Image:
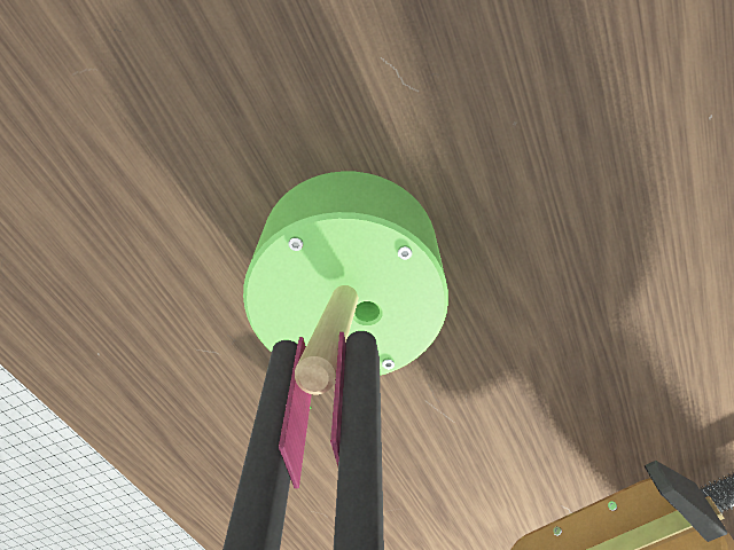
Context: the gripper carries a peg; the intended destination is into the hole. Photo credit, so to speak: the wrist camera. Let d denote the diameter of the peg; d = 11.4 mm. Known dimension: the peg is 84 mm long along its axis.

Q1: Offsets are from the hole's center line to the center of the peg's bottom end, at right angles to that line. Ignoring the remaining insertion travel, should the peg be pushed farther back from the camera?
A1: Yes.

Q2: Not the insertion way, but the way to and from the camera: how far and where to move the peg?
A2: 11.5 mm farther from the camera

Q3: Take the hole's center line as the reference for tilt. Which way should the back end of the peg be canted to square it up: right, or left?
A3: It should be canted right.

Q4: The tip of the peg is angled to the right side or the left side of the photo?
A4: It is angled to the right side.

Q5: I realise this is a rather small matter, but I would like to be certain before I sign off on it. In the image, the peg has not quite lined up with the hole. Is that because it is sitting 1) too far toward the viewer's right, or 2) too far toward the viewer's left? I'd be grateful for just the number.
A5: 2

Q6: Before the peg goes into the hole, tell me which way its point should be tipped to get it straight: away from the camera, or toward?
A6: Toward
